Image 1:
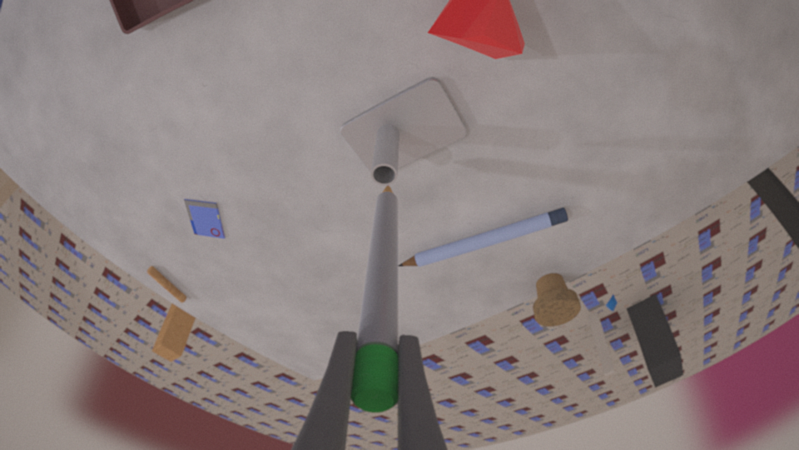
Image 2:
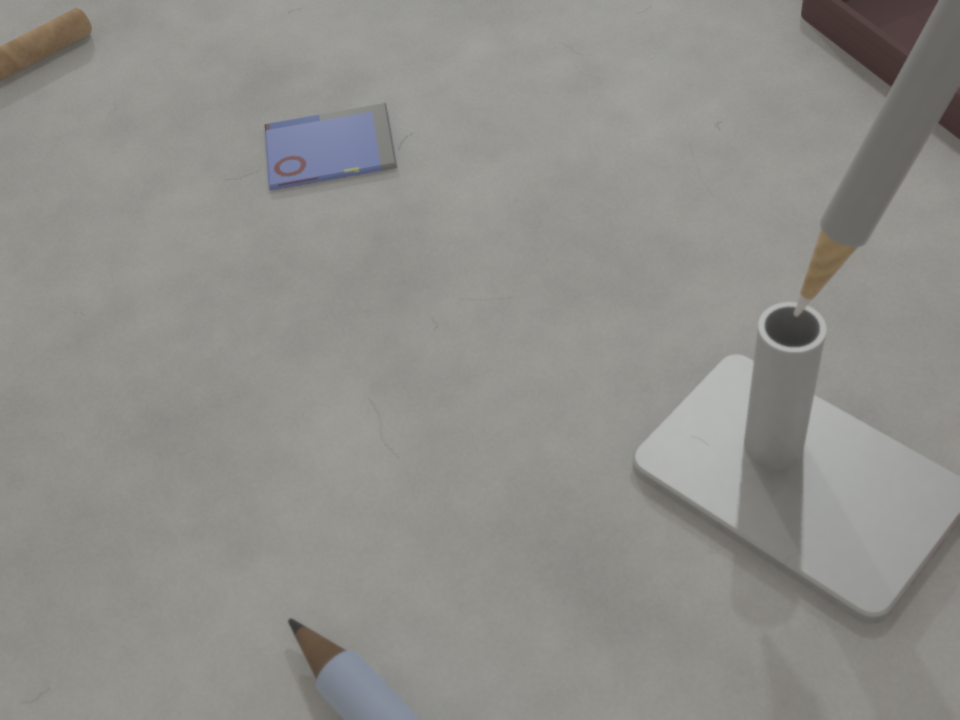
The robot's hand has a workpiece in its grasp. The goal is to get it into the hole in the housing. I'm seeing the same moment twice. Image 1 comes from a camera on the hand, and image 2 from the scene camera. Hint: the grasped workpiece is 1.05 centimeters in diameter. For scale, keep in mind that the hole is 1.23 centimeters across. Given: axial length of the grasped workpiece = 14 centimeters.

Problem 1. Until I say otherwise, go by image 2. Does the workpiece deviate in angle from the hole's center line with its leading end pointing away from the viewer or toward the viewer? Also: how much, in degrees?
Toward, 8°

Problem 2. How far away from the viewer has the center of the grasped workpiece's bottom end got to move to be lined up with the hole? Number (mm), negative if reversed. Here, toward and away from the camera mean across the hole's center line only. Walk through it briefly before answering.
Image 2: leading end at (796, 314), hole at (792, 326)
Image 1: leading end at (388, 184), hole at (384, 174)
Let g be the gap along the axis, d the offset away from image 2's camera, and s the offset to the right in image 2
s ≈ 0.4 mm
In image 2 it looks 2.7 mm out along the axis: 0.66 g + 0.75 d = 2.7
In image 1 it looks 5.1 mm out along the axis: 0.58 g - 0.36 d - 0.73 s = 5.1
Solving: g = 7.5 mm, d = -3.0 mm
So: +3.0

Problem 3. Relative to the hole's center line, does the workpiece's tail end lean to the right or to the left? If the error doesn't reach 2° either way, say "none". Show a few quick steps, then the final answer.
Leading end at (796, 314)
50 mm back along its center line: (899, 131)
If it were straight, that would be at (823, 137)
The difference has a component of 75.3 px to the right
At about 5.52 px/mm, that's 75.3 / 5.52 = 13.6 mm
Its tail end leans asin(13.6 / 50) = 16° that way, so its leading end points to the left
So: Right

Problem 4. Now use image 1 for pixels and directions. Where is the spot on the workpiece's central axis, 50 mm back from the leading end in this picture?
(385, 224)

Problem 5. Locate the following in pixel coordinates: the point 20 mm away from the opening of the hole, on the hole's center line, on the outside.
(381, 197)

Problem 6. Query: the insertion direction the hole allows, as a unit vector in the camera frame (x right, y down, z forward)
[0.03, -0.68, 0.73]

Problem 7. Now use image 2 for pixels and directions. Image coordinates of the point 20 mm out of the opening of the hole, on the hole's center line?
(801, 265)

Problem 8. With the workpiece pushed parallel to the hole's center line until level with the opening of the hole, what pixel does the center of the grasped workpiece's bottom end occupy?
(792, 336)

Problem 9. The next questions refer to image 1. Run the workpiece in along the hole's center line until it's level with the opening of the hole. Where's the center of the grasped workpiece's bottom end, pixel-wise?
(388, 176)
